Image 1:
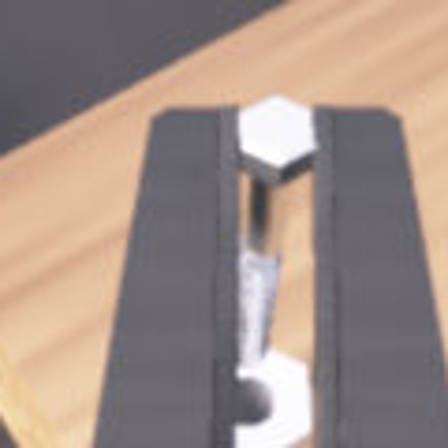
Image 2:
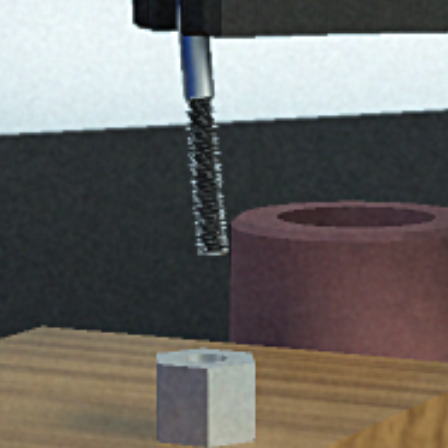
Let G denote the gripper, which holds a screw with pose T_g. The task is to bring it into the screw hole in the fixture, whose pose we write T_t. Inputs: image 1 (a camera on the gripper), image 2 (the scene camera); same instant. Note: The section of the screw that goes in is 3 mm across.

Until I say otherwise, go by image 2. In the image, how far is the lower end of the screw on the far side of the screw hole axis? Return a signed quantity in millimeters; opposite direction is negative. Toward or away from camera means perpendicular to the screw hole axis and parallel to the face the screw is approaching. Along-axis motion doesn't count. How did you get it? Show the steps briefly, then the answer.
Image 2: tip at [213, 253], screw hole at [205, 358]
Image 1: tip at [247, 351], screw hole at [249, 401]
Let g be the gap along the axis, d the offset away from image 2's camera, and s the offset to the right in image 2
s ≈ 0.8 mm
In image 2 it looks 9.7 mm out along the axis: 0.98 g + 0.18 d = 9.7
In image 1 it looks 0.0 mm across the axis (right is positive): 0.86 d - 0.51 s = 0.0
Solving: g = 9.8 mm, d = 0.5 mm
Final answer: 0.5
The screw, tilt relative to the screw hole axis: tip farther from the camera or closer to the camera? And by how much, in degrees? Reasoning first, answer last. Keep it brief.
Tip at [213, 253]
10 mm back along its center line: [203, 145]
If it were straight, that would be at [213, 145]
The difference has a component of 0.5 px farther from the camera
At about 1.17 px/mm, that's 0.5 / 1.17 = 0.4 mm
Its rear end leans asin(0.4 / 10) = 2° that way, so its tip points closer to the camera
Final answer: closer, 2 deg
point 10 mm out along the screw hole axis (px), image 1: [247, 339]
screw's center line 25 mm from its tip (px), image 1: [275, 148]
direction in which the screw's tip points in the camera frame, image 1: [-0.08, 0.69, 0.72]
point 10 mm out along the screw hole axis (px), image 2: [204, 252]
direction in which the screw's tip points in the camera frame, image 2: [0.09, 0.98, 0.18]
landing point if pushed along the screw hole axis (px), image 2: [213, 357]
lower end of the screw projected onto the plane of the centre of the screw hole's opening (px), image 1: [249, 412]
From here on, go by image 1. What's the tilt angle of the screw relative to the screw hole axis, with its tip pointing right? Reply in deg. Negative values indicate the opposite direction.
-5
